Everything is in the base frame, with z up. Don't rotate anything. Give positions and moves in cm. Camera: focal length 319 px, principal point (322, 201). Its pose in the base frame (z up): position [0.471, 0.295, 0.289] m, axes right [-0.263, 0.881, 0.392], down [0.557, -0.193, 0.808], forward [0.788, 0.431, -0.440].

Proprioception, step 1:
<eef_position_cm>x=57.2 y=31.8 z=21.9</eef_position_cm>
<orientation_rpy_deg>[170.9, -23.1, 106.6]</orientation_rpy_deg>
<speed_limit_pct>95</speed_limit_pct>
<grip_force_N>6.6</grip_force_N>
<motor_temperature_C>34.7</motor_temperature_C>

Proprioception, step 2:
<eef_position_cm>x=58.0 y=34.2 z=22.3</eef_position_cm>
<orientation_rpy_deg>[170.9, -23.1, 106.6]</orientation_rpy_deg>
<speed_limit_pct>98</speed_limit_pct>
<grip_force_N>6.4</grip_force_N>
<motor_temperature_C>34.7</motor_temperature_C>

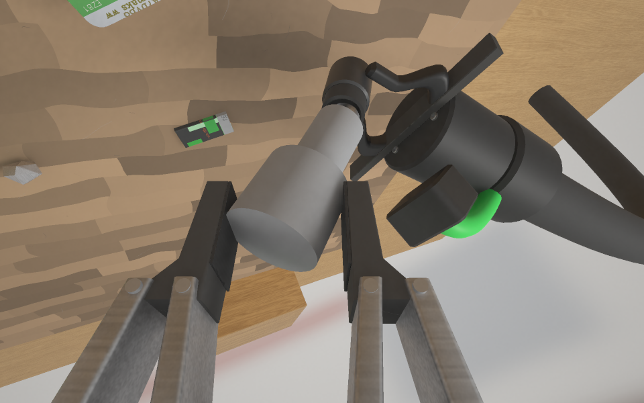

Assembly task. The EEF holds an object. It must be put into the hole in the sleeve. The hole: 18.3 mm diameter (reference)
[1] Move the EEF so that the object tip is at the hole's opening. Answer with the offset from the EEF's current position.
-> x=0.1 y=0.0 z=-0.2

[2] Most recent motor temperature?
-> 34.7 C

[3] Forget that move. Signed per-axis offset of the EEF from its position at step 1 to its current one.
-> x=0.8 y=2.4 z=0.4
